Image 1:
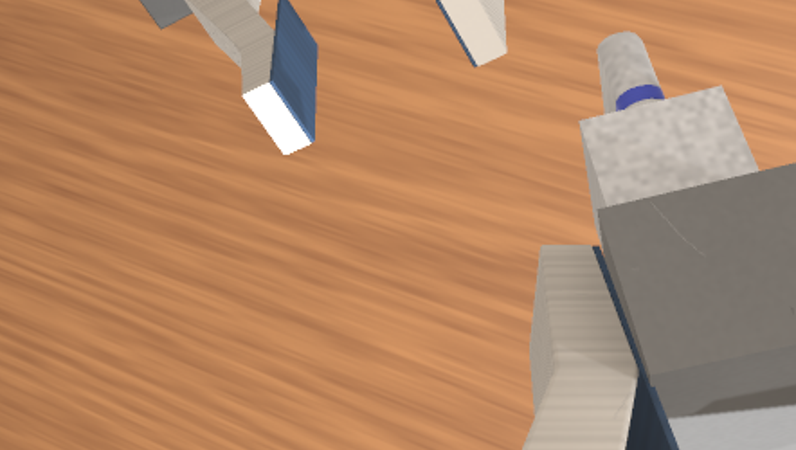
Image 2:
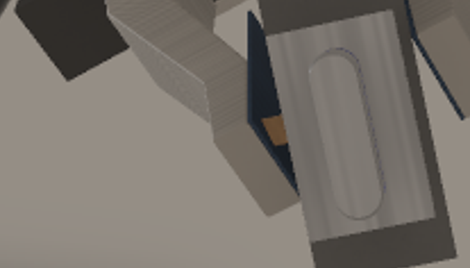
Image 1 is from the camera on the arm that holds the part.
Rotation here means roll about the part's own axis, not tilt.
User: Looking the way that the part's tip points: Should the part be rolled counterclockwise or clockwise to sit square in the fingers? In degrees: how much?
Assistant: 16 degrees clockwise
